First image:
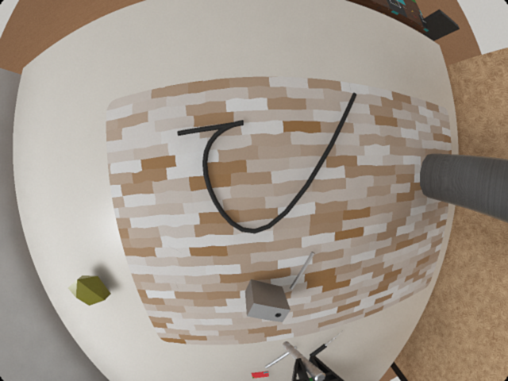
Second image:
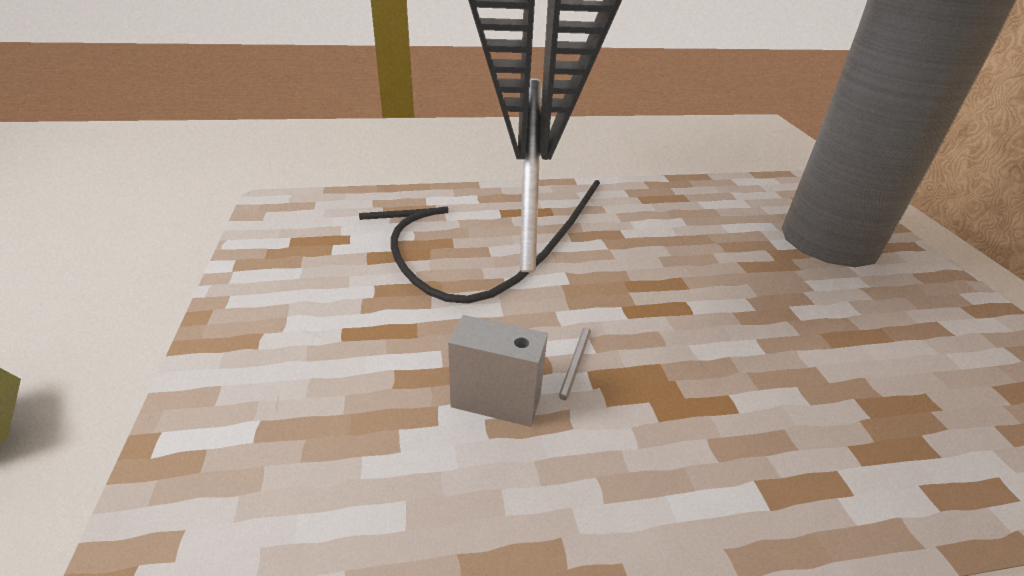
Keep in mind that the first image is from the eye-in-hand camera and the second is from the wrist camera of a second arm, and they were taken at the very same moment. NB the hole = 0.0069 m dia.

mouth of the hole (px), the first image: (278, 315)
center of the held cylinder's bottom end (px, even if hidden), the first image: (285, 344)
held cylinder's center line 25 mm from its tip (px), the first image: (294, 352)
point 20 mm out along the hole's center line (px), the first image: (281, 328)
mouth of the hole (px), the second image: (521, 342)
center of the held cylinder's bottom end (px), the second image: (527, 272)
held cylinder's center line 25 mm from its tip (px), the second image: (529, 209)
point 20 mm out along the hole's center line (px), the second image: (524, 308)
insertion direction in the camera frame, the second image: [-0.05, 0.79, 0.61]
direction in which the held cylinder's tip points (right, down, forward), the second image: [-0.03, 1.00, 0.05]
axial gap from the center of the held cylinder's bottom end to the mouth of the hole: 40.2 mm
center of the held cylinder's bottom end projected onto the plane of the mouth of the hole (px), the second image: (521, 344)
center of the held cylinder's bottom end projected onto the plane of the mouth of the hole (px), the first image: (278, 315)
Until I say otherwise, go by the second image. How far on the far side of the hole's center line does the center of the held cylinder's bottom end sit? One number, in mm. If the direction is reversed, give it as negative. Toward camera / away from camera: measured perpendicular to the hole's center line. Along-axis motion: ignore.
-1.0
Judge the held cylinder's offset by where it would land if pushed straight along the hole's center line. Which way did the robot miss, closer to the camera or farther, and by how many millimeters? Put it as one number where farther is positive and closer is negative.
-1.0 mm
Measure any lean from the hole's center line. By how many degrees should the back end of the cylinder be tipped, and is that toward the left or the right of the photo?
2.6°, toward the right.
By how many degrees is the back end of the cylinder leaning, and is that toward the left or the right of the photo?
2.6°, toward the left.
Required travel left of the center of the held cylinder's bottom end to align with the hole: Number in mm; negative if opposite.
0.2
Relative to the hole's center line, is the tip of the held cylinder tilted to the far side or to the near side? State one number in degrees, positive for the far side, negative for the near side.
-34.9
